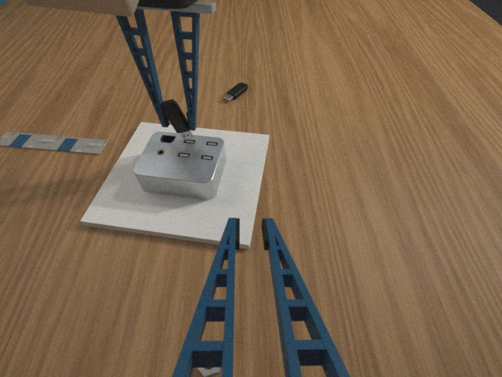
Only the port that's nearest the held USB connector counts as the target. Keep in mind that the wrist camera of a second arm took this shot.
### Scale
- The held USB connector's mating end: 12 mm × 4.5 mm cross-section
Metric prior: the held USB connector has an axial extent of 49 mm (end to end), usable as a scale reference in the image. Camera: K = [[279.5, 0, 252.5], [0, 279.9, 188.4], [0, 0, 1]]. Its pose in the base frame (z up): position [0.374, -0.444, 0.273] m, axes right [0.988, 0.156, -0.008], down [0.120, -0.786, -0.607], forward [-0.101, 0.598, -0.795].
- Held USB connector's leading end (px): [189, 138]
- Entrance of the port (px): [189, 141]
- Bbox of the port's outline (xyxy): [183, 139, 195, 143]
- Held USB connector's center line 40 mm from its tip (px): [171, 109]
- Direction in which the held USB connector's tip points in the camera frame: [0.32, 0.68, 0.66]
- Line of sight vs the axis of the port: 48°
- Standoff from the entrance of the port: 4.1 mm
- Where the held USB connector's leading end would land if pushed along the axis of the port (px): [189, 141]
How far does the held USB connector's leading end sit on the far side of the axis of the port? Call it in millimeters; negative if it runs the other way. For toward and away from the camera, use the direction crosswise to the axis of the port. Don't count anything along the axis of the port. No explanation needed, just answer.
0.7
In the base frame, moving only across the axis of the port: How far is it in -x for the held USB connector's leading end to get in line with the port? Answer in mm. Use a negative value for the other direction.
0.0
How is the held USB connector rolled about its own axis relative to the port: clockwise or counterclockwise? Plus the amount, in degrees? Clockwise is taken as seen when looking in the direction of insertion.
Hard to tell from this view: somewhere between 16° clockwise and 18° counterclockwise. I'd look again from closer, or from another side.
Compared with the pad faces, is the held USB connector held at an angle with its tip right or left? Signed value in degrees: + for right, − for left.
20
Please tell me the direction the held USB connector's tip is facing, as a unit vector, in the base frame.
[0.33, -0.08, -0.94]
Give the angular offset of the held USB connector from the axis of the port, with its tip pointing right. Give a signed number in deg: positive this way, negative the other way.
15
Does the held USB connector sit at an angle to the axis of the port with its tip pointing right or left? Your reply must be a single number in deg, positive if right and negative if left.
15
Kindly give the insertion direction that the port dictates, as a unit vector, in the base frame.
[0.00, 0.00, -1.00]
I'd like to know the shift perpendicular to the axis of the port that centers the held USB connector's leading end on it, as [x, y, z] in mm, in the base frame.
[0.0, -0.8, 0.0]
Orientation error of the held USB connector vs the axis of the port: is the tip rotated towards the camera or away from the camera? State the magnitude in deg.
Towards, 13°
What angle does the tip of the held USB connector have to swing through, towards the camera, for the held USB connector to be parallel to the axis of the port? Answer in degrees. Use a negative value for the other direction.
-13
